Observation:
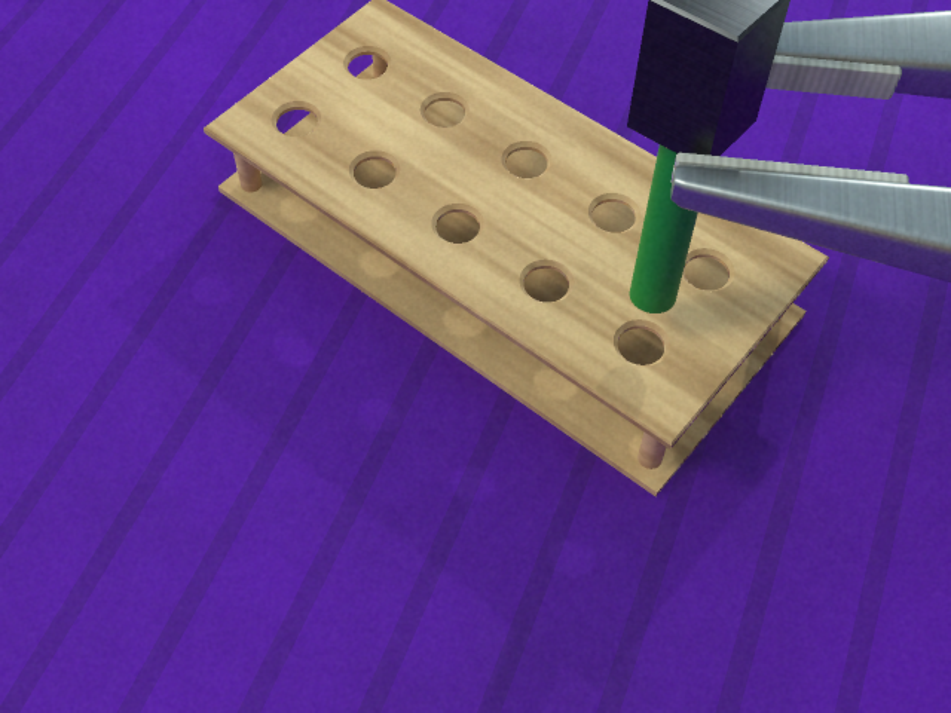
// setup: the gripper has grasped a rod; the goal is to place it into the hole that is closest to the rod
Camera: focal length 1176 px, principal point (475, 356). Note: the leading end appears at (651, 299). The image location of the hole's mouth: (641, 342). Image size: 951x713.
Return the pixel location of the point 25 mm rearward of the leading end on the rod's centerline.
(673, 205)
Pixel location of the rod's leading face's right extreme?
(669, 303)
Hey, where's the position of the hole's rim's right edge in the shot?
(665, 348)
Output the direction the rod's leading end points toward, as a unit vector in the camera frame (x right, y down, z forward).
[-0.03, 0.62, 0.79]
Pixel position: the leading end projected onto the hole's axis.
(647, 319)
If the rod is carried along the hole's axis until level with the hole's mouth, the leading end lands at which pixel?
(646, 322)
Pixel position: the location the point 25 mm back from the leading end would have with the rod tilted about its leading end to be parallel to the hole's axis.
(671, 214)
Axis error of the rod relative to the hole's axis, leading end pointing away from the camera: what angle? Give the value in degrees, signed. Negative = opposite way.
-5
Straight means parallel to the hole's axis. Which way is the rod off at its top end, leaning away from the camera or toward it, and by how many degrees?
Away from the camera, 5°
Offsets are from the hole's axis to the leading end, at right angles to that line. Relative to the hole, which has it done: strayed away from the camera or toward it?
away
